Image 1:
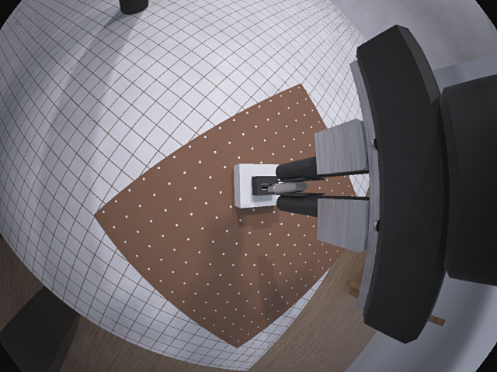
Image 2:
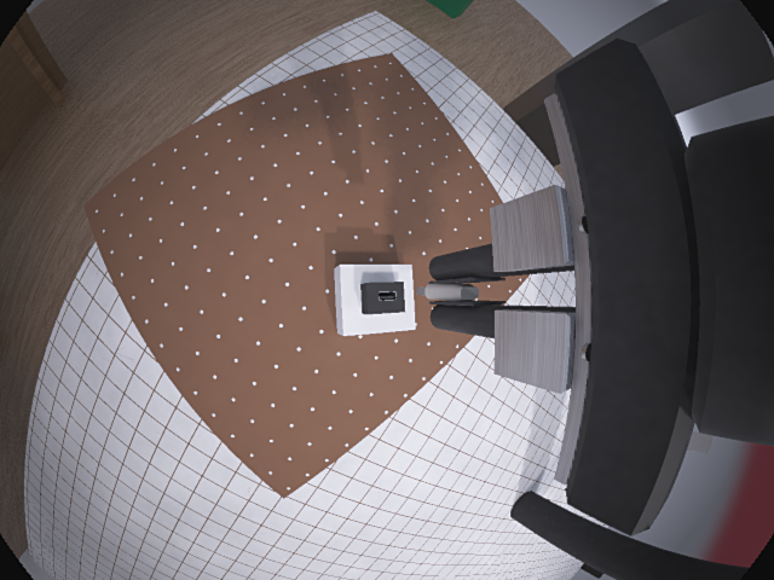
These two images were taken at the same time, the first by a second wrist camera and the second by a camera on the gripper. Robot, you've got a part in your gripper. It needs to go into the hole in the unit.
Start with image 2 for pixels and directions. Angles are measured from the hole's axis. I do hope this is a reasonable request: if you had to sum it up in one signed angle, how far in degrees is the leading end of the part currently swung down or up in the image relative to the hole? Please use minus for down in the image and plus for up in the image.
+5.2°

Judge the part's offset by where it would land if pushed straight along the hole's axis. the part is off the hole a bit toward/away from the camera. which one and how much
away, 10.8 mm

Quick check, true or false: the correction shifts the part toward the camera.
True
